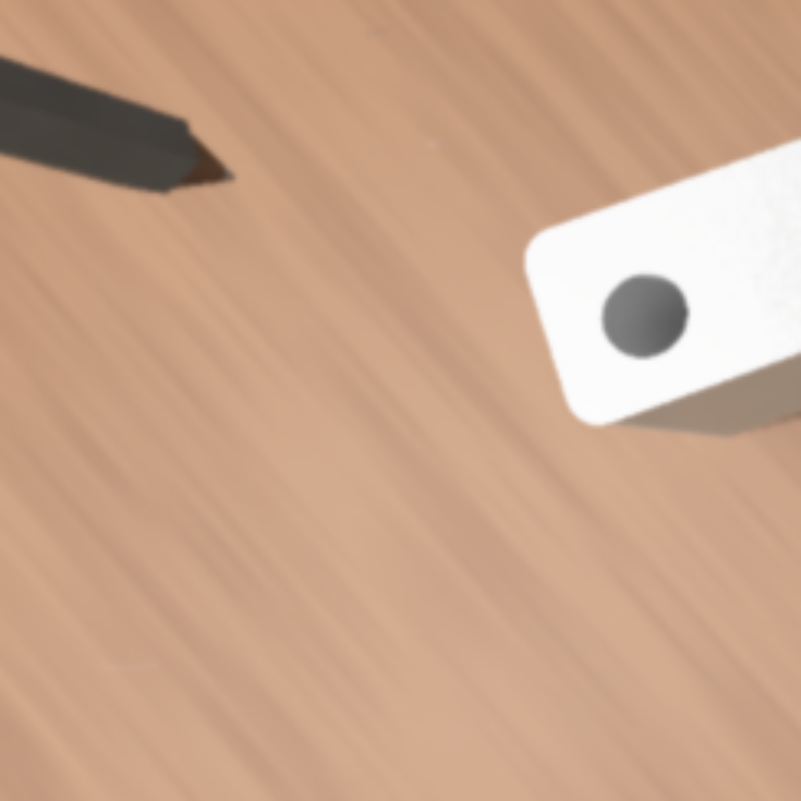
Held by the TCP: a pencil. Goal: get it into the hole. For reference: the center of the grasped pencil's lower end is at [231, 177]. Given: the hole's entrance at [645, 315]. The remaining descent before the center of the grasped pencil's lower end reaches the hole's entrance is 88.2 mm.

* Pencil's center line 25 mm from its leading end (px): [29, 115]
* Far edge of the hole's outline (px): [603, 303]
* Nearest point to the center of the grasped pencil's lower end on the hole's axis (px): [278, 210]
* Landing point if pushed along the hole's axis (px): [614, 294]
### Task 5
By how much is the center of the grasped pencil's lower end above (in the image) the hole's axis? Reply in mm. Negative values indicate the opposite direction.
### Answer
1.8
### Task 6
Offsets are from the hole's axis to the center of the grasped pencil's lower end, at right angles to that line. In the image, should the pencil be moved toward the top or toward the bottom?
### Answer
Bottom
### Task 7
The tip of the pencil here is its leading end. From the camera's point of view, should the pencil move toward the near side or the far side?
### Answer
Toward the near side.
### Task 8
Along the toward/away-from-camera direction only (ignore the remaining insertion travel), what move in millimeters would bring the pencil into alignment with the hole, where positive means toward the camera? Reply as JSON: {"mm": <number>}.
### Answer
{"mm": 5.6}
